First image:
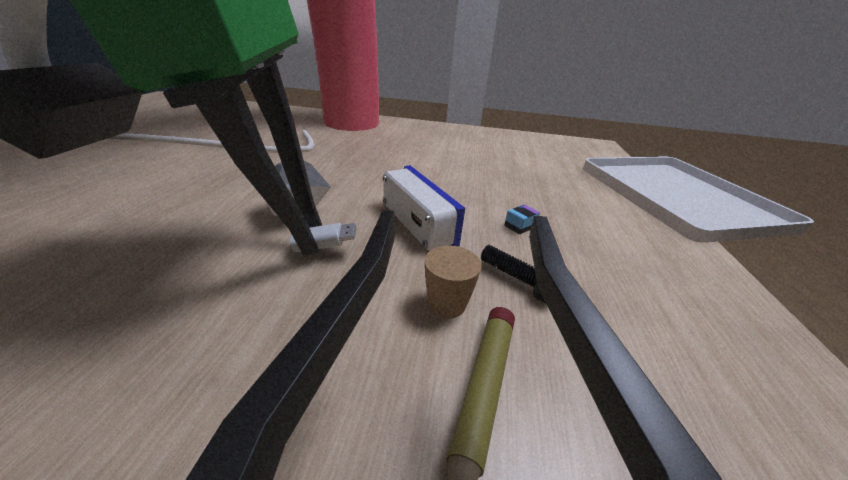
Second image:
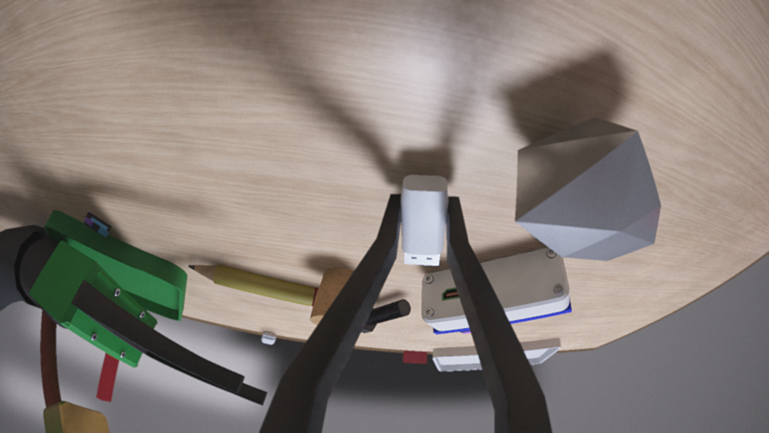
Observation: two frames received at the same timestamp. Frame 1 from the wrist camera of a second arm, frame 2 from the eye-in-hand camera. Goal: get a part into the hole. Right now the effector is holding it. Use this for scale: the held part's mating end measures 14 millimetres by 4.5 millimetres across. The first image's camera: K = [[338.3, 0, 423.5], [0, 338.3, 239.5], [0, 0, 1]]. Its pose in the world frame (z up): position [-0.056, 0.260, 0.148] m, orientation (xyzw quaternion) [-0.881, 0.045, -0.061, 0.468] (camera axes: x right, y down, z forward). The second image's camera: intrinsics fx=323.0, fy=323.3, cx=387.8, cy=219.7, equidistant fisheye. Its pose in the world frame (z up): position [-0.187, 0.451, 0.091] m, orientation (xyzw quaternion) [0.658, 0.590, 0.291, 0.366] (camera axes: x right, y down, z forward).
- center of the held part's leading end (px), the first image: (354, 231)
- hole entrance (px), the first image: (416, 219)
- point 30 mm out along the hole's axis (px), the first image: (376, 228)
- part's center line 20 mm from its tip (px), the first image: (324, 236)
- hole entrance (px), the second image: (455, 292)
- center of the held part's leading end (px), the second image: (421, 260)
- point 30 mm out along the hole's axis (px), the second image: (434, 271)
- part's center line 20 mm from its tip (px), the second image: (423, 226)
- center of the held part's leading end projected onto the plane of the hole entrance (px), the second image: (455, 295)
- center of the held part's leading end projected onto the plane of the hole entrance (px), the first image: (416, 217)
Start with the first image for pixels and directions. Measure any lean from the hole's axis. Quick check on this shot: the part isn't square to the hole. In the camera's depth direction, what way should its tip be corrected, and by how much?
Away from the camera, 28.7°
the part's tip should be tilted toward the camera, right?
no
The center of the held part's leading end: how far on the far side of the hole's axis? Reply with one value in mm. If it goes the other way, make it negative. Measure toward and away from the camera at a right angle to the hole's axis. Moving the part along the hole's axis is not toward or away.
-1
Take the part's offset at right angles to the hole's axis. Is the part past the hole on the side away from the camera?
No
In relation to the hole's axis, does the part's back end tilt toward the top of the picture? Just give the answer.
yes
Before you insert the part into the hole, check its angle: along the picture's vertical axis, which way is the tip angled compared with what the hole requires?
Down
